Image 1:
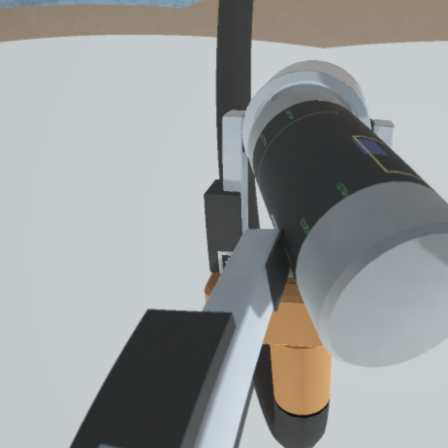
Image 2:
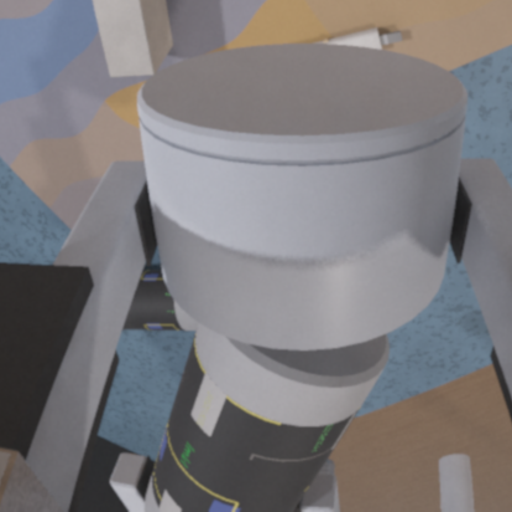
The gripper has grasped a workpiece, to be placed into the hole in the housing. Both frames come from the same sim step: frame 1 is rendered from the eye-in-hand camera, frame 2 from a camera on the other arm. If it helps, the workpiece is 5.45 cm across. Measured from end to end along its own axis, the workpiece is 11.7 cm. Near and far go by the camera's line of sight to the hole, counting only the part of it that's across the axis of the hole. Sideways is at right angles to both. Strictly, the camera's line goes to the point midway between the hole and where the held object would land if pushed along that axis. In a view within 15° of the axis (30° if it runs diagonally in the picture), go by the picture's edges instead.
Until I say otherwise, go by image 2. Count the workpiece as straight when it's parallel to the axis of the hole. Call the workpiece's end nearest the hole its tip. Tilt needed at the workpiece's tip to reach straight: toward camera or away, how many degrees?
Toward, 4°
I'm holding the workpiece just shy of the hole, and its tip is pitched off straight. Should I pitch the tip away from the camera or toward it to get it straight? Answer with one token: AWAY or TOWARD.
TOWARD
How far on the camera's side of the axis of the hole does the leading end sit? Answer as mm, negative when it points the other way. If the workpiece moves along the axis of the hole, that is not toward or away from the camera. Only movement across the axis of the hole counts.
-3.1
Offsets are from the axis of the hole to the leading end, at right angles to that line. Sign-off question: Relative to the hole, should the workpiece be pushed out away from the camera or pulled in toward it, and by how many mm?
In toward the camera, 3.1 mm
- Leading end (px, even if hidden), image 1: x=301, y=142
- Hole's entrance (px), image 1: x=305, y=134
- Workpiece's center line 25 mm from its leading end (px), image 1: x=316, y=164
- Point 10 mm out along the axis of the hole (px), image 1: x=304, y=140
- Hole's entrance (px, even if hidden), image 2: x=303, y=251
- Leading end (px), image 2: x=304, y=312
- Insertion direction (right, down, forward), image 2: [0.00, -0.90, -0.44]
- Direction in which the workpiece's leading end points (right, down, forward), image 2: [0.35, -0.87, -0.34]
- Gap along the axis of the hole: 22.7 mm
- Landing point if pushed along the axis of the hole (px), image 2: x=303, y=244
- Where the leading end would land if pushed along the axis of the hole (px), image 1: x=306, y=129
